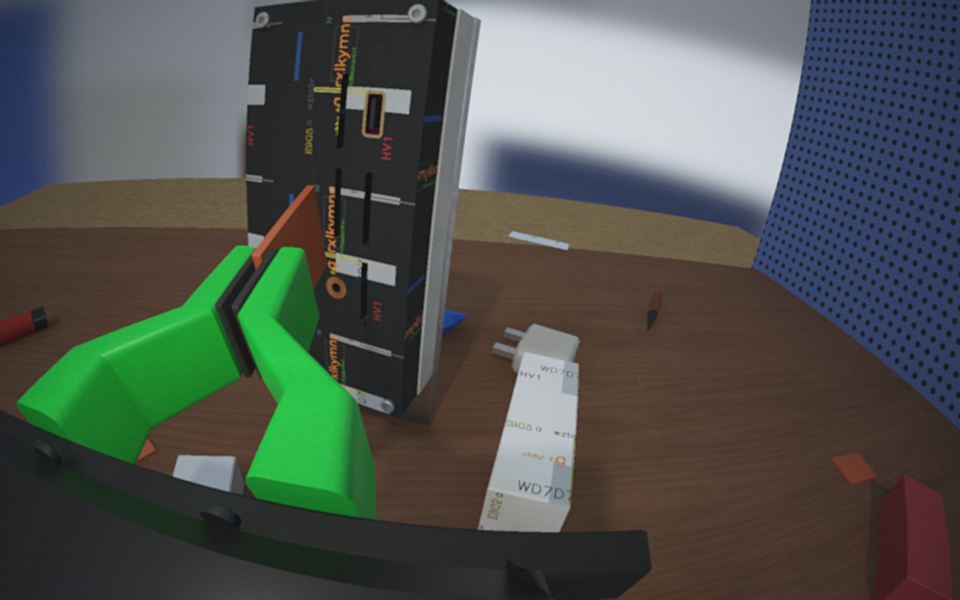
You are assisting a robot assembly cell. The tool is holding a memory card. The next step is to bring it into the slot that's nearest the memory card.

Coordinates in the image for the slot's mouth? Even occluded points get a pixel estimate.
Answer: (366, 209)
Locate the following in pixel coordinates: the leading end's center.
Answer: (317, 226)
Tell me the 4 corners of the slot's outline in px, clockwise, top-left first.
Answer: (365, 171), (372, 172), (368, 246), (361, 244)
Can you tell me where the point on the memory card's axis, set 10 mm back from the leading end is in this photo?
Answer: (304, 246)
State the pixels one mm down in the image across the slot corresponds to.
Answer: 3.1
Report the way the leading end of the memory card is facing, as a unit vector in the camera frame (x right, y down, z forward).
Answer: [0.05, -0.63, 0.78]
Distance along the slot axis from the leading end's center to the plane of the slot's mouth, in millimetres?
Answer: 28.3 mm
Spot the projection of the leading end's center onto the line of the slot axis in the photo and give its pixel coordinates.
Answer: (317, 233)
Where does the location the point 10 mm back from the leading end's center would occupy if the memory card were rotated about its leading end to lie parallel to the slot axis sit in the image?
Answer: (295, 236)
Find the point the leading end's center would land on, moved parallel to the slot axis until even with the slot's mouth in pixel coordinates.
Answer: (367, 203)
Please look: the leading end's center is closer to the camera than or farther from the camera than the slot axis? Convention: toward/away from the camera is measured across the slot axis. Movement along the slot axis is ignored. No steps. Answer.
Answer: Closer
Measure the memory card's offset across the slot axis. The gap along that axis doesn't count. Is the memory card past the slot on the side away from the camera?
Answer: No
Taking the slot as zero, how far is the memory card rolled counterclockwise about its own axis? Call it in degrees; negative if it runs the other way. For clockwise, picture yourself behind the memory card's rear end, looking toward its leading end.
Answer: 3.1
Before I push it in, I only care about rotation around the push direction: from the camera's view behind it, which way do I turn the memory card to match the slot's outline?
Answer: Clockwise
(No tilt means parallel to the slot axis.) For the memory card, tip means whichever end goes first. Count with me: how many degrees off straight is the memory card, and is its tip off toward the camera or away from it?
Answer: 5.4 degrees, away from the camera.
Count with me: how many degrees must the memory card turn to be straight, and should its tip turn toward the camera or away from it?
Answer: 5.4 degrees, toward the camera.
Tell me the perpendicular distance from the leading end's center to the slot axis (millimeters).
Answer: 2.1
